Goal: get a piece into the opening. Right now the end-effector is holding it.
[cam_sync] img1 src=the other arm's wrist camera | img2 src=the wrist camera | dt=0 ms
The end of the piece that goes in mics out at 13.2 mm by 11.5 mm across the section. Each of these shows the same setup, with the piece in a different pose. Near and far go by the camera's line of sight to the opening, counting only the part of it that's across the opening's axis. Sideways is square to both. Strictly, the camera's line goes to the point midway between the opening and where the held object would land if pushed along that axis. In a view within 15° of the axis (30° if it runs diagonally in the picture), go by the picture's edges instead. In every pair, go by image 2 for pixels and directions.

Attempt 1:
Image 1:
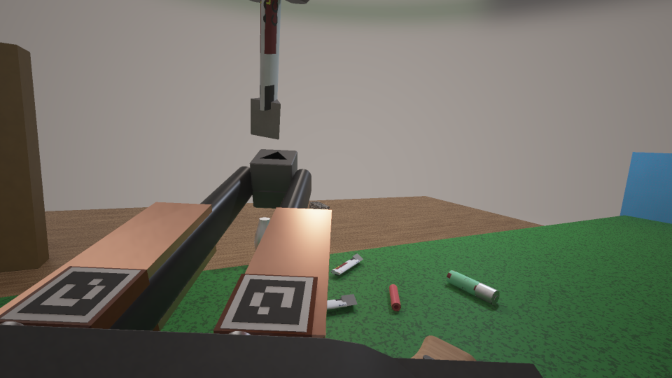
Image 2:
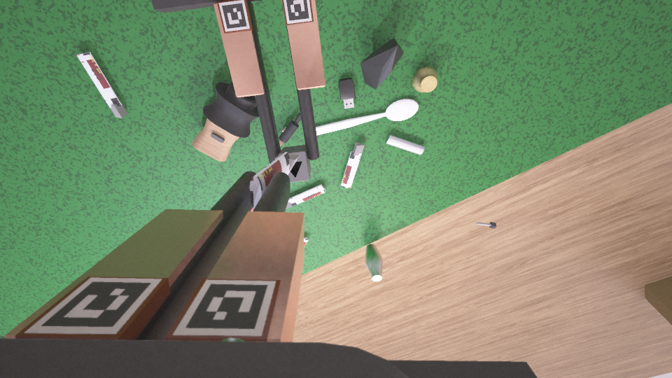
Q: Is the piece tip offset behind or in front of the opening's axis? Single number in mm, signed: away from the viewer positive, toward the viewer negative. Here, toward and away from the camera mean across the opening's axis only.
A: -8

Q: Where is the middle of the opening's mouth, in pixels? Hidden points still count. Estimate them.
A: (293, 167)

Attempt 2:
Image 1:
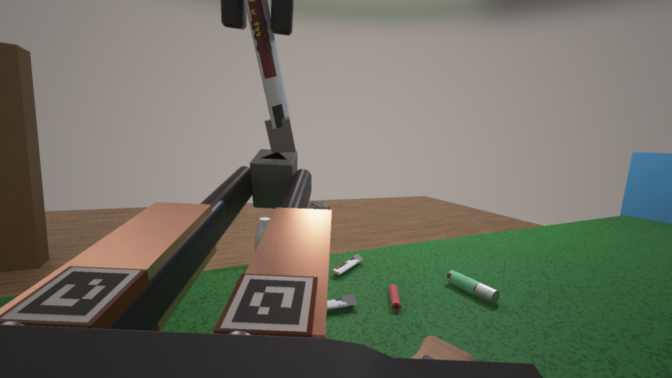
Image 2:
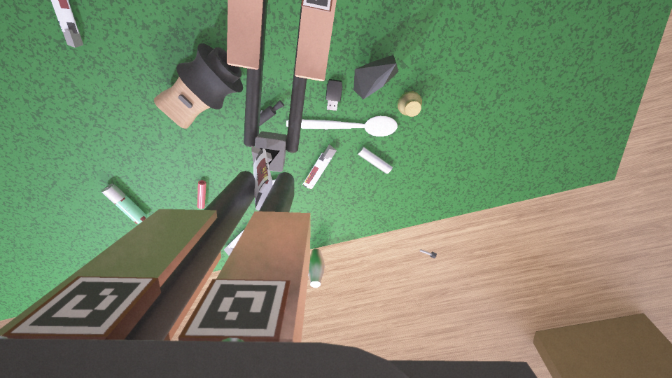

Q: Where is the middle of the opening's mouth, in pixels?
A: (269, 155)
